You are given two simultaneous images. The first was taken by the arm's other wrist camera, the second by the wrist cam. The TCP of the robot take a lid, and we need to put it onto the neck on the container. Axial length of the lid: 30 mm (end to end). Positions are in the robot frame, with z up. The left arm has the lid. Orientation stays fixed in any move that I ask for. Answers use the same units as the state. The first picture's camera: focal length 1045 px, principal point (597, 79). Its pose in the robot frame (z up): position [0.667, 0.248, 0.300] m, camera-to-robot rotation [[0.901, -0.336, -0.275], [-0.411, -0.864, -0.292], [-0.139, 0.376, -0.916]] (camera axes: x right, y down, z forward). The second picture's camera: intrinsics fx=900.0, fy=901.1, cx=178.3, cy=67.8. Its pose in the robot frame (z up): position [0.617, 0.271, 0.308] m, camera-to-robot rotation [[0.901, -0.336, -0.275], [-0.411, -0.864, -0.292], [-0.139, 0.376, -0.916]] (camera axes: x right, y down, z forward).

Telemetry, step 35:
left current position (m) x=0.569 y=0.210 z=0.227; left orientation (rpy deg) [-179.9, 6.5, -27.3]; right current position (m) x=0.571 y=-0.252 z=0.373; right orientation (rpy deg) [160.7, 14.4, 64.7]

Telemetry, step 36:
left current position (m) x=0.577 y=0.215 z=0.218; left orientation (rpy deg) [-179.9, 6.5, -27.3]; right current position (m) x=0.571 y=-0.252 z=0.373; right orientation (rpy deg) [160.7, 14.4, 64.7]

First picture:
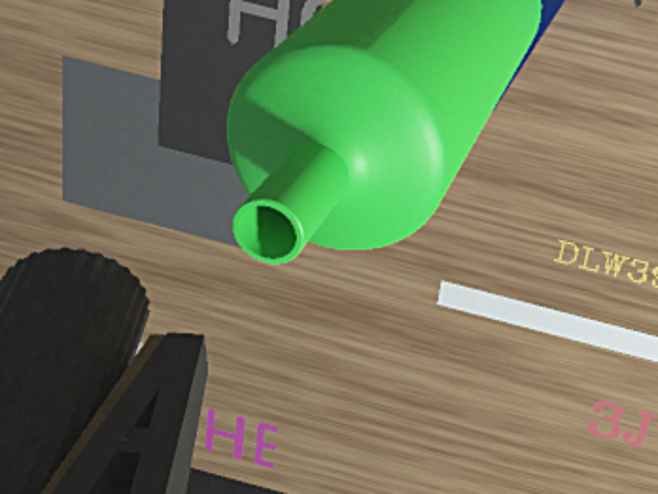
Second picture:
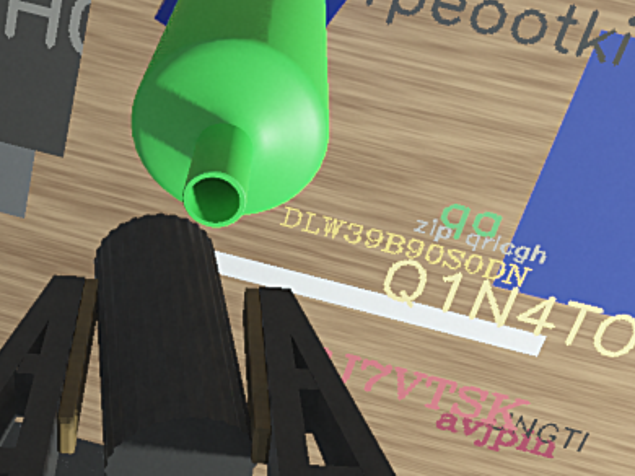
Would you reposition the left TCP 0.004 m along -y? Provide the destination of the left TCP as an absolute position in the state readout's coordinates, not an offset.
x=0.577 y=0.211 z=0.218
